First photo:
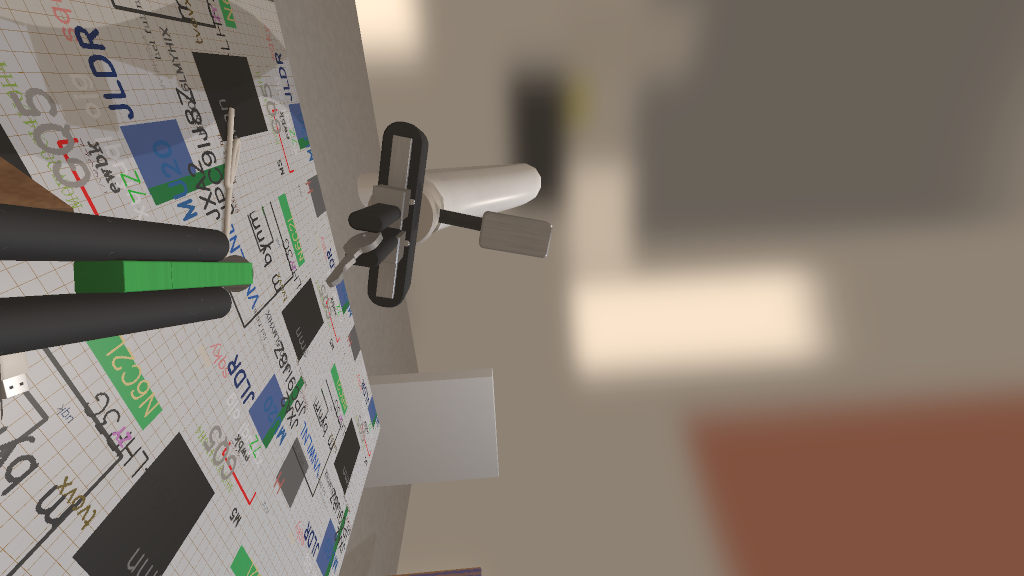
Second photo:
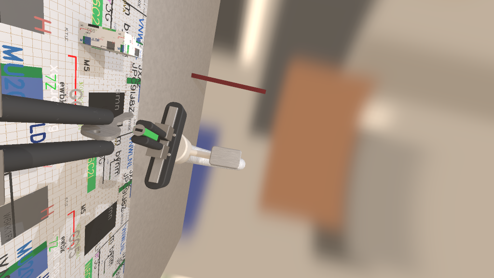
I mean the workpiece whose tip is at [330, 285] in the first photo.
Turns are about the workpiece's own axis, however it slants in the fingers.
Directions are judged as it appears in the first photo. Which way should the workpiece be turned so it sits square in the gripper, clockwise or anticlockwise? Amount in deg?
22.3° clockwise
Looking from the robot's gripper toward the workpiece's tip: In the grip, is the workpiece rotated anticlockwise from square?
no
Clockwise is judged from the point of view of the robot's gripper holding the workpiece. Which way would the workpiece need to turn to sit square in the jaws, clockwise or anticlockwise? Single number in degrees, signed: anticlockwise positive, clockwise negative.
22.3
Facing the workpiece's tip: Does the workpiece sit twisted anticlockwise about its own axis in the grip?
yes
